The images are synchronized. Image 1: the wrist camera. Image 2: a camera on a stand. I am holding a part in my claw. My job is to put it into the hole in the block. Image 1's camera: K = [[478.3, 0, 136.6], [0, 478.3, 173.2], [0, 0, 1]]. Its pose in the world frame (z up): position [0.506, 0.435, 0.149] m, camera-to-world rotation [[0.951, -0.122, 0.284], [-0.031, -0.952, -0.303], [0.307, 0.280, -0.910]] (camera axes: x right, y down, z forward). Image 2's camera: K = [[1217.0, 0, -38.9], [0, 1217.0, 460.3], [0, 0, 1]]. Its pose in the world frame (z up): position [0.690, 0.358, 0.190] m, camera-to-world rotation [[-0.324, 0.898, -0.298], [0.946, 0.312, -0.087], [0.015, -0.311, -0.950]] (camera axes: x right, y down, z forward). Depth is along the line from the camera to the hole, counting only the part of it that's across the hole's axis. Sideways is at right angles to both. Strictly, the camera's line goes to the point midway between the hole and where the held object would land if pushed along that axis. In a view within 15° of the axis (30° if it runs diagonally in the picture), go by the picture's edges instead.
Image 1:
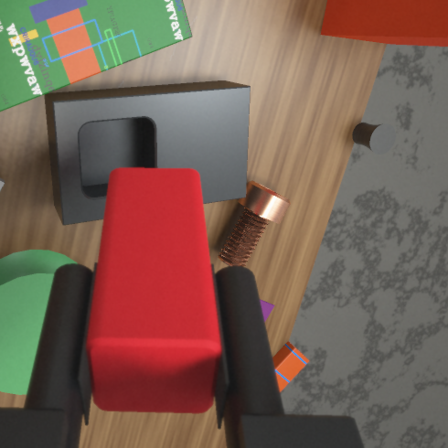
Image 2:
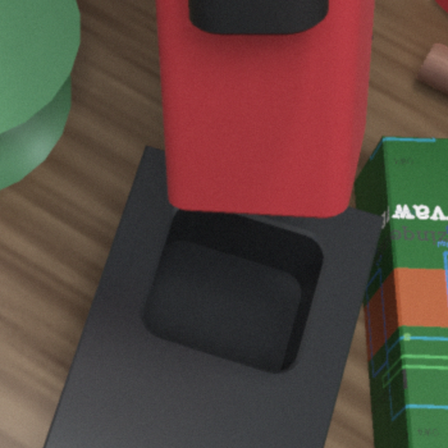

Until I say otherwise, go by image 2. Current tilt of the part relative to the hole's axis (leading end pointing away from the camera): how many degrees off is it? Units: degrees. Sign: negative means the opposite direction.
-18
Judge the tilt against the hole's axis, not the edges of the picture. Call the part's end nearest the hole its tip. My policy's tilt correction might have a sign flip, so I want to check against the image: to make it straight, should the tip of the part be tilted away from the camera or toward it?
The tip should be tilted away from the camera.
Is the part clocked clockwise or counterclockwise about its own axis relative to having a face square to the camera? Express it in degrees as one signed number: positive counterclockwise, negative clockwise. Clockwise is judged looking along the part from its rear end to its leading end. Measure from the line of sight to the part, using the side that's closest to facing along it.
-9
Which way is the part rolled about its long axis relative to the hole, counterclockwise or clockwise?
counterclockwise
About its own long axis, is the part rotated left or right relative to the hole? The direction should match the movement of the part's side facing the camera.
right
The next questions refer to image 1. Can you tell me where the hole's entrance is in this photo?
(119, 158)
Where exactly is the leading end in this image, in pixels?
(154, 201)
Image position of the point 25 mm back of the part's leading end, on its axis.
(153, 251)
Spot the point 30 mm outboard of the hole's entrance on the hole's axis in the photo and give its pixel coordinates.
(140, 178)
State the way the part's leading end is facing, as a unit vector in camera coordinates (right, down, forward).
[0.03, -0.59, 0.81]
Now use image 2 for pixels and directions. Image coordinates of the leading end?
(267, 166)
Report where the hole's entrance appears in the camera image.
(235, 283)
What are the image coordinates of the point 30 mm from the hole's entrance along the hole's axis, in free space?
(270, 213)
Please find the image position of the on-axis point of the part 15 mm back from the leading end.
(268, 92)
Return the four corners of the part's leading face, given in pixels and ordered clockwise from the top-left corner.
(205, 120), (360, 124), (338, 219), (172, 209)
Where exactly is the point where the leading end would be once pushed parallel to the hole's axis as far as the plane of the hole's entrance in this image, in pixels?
(215, 278)
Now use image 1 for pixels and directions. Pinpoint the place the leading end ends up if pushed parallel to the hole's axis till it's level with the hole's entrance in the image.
(120, 167)
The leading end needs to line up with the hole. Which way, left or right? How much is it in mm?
0.3 mm left
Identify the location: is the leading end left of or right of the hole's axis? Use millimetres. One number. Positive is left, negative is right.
-0.3
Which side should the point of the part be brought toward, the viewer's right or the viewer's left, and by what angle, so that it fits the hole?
The viewer's left, 19°
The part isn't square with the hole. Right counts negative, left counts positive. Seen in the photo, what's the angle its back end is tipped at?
19°
